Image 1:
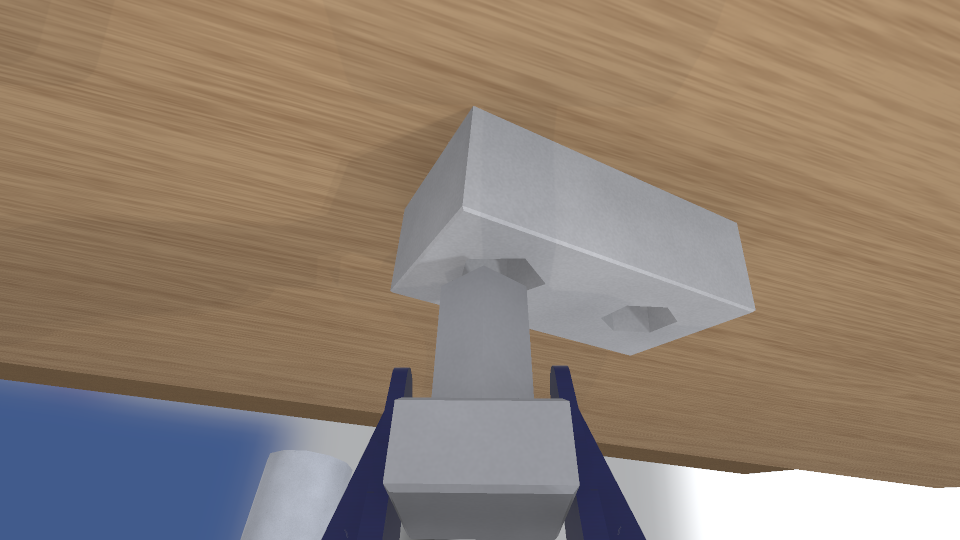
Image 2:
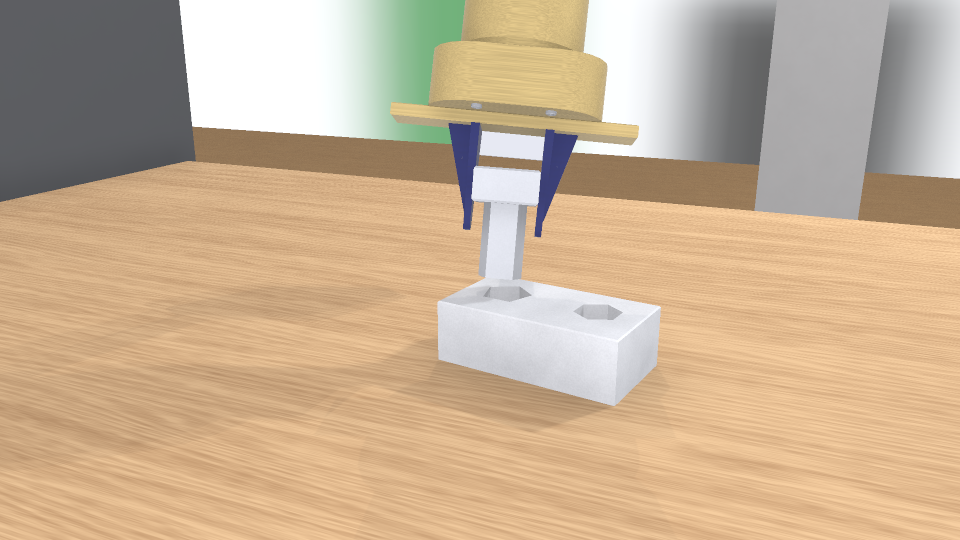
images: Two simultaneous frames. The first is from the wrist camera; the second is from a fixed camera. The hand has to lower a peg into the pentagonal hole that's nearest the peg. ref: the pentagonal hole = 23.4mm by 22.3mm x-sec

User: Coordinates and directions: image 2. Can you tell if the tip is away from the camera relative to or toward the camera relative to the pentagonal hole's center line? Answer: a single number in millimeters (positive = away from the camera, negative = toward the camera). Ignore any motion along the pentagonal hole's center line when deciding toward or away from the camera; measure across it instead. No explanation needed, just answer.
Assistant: 3.4

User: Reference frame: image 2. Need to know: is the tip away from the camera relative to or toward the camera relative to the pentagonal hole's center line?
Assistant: away

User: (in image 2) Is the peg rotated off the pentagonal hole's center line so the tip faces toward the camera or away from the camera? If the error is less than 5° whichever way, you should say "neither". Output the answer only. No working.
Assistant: toward

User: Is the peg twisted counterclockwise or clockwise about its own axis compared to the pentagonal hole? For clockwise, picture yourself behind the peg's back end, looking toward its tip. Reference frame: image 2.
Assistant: counterclockwise

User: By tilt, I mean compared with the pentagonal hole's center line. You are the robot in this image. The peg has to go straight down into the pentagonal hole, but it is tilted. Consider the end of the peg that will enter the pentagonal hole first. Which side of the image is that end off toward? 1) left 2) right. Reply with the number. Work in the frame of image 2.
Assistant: 1
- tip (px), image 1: [483, 295]
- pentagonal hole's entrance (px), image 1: [500, 277]
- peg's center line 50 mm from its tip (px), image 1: [481, 510]
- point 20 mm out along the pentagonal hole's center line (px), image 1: [496, 350]
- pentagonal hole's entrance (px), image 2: [506, 293]
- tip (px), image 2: [499, 277]
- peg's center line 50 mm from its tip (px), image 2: [508, 173]
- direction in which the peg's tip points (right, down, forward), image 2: [-0.08, 0.99, 0.07]
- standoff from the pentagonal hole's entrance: 6.8 mm
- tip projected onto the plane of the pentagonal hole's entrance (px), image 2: [499, 290]
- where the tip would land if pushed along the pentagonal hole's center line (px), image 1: [485, 271]

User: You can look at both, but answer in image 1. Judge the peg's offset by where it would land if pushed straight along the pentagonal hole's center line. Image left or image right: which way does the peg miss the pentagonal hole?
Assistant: Image left
